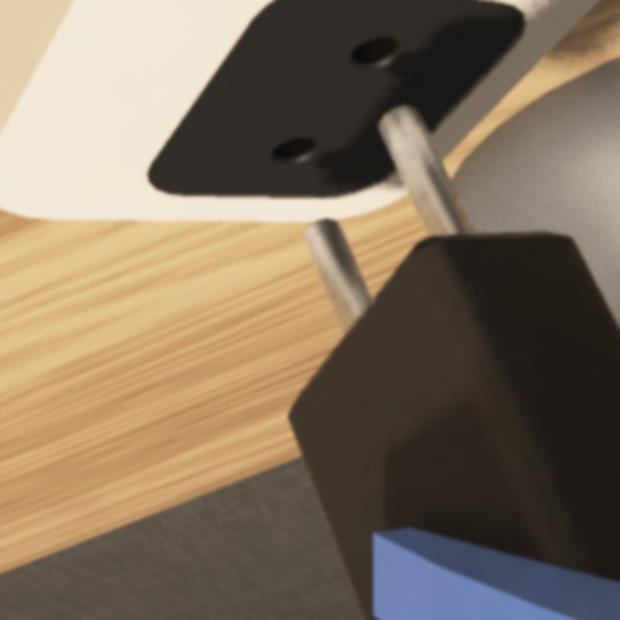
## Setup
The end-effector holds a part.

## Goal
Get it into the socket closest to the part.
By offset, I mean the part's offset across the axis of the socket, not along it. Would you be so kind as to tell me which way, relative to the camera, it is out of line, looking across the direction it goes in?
Away from the camera
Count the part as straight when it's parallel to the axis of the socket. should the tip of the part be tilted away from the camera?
no
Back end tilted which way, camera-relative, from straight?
Toward the camera.
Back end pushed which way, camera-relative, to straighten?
Away from the camera.
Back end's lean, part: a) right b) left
a
